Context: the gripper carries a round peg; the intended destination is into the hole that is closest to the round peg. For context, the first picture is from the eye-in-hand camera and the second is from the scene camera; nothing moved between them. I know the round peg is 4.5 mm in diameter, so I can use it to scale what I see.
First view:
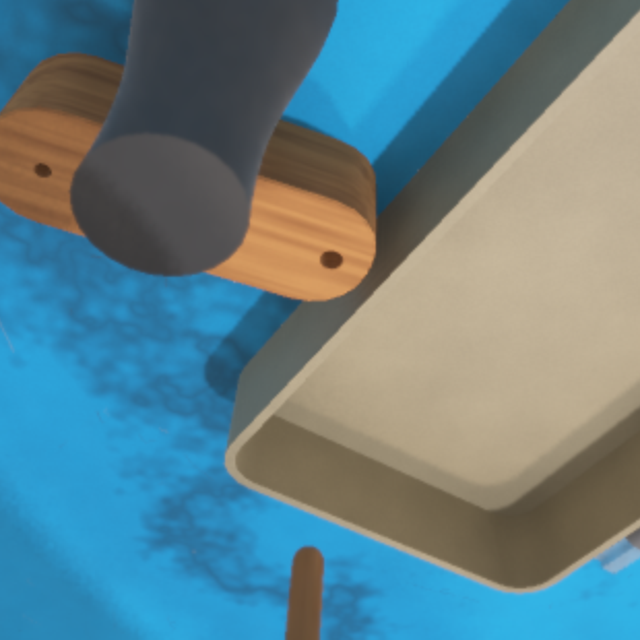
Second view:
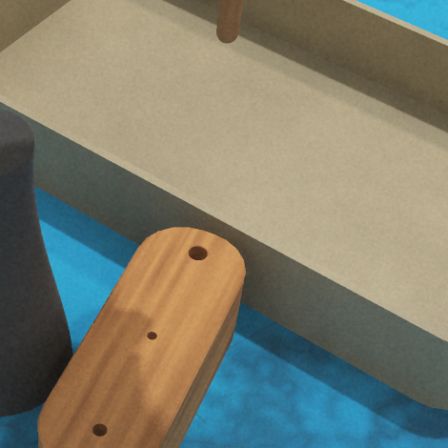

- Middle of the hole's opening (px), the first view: (331, 260)
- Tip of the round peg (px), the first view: (309, 548)
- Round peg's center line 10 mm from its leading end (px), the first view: (303, 621)
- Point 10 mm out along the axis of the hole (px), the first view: (328, 294)
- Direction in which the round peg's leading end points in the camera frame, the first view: [0.00, -0.55, 0.84]
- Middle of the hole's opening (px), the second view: (197, 252)
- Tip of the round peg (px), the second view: (226, 41)
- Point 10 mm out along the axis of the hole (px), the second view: (201, 223)
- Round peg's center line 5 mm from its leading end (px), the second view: (229, 19)
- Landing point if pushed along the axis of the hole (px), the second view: (197, 252)
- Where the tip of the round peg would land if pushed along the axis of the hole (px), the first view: (331, 260)
